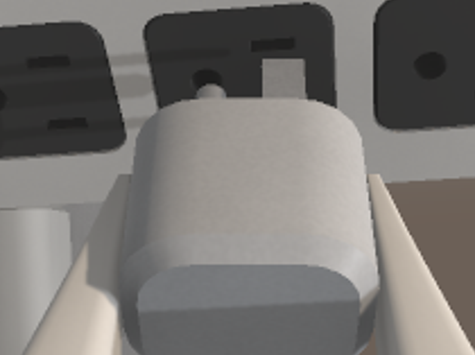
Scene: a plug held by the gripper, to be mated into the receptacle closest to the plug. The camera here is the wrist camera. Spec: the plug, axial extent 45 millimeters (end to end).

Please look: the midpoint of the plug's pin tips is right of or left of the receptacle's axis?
right
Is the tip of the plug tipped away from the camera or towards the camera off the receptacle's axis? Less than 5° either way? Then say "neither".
neither
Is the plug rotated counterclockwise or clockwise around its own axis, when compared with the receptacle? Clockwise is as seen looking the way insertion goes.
clockwise
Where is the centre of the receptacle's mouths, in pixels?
x=243, y=80
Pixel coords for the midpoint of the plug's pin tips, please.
x=248, y=94
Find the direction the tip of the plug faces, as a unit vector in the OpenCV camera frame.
[0.00, -0.72, 0.70]
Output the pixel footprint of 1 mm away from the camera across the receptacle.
5.0
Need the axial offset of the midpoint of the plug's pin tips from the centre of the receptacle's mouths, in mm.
4.0 mm
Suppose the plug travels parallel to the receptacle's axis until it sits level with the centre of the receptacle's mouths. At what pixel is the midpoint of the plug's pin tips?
x=248, y=78
